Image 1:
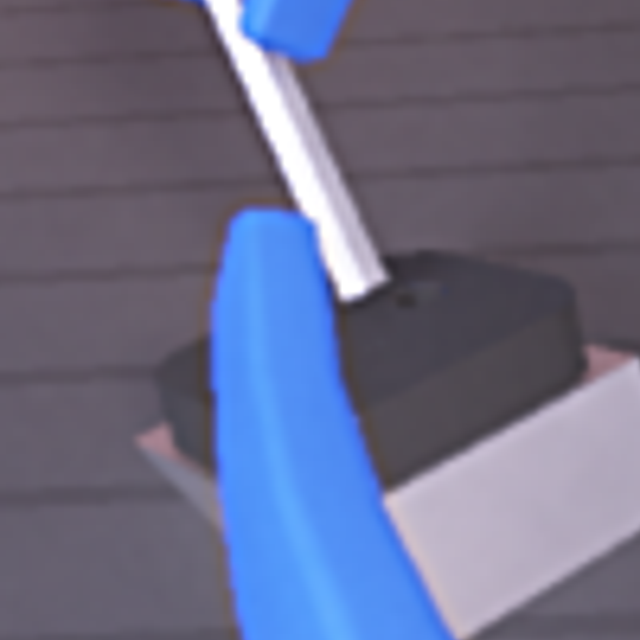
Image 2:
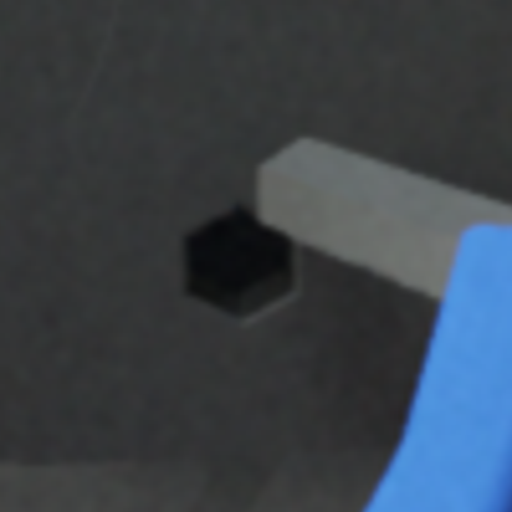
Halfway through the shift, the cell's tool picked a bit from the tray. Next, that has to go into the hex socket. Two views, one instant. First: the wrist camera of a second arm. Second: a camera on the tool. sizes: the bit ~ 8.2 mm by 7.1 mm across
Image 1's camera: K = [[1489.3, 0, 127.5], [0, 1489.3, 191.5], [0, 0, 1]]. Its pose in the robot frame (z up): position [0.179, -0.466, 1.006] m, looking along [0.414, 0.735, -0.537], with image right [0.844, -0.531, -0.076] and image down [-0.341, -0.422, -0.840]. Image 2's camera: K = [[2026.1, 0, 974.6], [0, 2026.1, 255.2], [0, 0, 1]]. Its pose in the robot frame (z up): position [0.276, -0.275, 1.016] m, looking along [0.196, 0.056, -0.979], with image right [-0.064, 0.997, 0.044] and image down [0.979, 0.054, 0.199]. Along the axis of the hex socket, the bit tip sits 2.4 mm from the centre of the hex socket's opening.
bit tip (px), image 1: [366, 291]
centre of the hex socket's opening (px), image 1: [416, 295]
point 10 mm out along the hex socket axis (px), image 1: [403, 237]
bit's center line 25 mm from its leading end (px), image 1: [302, 150]
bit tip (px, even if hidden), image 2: [300, 189]
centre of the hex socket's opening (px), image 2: [242, 265]
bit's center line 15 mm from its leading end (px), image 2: [400, 226]
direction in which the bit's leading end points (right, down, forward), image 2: [-0.70, -0.20, 0.68]
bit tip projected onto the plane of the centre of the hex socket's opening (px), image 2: [297, 183]
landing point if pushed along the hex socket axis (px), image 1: [369, 305]
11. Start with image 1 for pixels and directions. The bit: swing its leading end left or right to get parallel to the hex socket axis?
left
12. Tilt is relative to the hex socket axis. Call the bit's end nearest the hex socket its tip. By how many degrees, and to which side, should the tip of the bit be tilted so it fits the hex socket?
11° to the left
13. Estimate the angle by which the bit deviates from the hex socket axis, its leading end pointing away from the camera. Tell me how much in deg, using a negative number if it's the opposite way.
-19
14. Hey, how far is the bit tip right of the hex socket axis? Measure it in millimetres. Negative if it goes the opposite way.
-7.6
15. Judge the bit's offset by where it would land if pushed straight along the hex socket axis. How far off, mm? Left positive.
7.6 mm
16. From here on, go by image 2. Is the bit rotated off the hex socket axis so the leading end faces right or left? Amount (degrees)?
22° left
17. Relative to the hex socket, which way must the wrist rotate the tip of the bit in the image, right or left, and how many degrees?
Right, 22 degrees
